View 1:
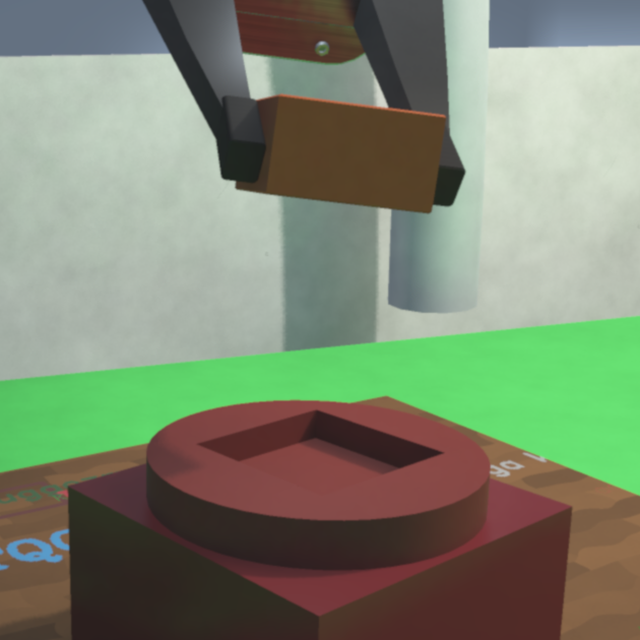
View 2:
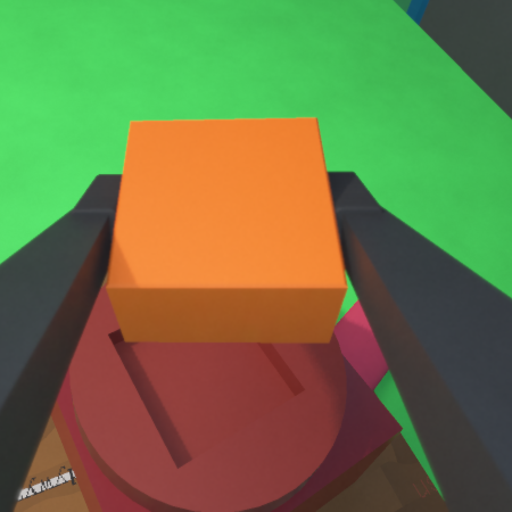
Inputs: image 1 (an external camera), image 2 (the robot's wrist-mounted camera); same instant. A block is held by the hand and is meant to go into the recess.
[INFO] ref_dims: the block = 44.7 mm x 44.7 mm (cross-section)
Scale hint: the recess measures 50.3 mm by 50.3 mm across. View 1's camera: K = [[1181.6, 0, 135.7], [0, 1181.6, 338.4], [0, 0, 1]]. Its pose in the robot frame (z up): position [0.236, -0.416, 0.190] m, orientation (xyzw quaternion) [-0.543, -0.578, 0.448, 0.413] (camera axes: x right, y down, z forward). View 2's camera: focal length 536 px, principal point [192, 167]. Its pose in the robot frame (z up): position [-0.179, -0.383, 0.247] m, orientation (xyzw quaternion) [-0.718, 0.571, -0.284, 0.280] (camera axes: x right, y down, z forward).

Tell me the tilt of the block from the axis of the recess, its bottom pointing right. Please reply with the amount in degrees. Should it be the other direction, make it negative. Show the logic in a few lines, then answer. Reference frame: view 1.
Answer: Bottom at [327, 201]
20 mm back along its center line: [337, 129]
If it were straight, that would be at [329, 128]
The difference has a component of 7.8 px right
At about 3.67 px/mm, that's 7.8 / 3.67 = 2.1 mm
Its back end leans asin(2.1 / 20) = 6° that way, so its bottom points left
Answer: -6
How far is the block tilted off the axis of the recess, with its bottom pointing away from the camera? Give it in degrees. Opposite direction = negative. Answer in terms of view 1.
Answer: -8
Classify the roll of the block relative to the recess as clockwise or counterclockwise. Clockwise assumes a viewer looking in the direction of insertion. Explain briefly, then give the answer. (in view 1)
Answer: Across its bottom, its midline runs from [251, 191] to [402, 210]
Matched to the recess, that would run from [271, 194] to [378, 206]
So it's rolled about 32° clockwise
Answer: Clockwise
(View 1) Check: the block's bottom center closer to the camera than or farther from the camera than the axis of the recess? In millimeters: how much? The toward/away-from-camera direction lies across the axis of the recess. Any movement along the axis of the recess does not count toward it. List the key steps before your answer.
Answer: View 1: bottom at [327, 201], recess at [318, 448]
View 2: bottom at [224, 256], recess at [204, 361]
Let g be the gap along the axis, d the offset away from view 1's camera, and s the offset to the right in view 1
s ≈ 0.0 mm
In view 1 it looks 69.0 mm out along the axis: 0.94 g + 0.34 d = 69.0
In view 2 it looks 25.1 mm out along the axis: 0.46 g - 0.88 d + 0.06 s = 25.1
Solving: g = 70.4 mm, d = 8.3 mm
Answer: 8.3 mm farther
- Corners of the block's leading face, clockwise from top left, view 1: [236, 189], [378, 206], [428, 213], [267, 194]
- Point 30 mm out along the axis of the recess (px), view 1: [322, 348]
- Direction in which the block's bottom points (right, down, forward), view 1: [-0.12, 0.98, 0.14]
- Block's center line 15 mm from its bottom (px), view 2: [224, 220]
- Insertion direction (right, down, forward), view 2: [-0.09, 0.73, 0.68]
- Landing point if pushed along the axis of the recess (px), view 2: [197, 384]
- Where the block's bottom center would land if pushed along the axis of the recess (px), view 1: [319, 438]
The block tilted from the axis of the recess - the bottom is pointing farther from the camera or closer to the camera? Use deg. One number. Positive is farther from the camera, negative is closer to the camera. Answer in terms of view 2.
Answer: 7
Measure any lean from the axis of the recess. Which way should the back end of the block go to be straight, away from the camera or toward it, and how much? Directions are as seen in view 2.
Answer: Away from the camera, 7 degrees.
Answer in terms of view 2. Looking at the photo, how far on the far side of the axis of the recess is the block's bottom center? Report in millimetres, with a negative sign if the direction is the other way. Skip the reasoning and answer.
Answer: -8.4
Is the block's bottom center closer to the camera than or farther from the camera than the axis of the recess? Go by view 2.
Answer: Closer
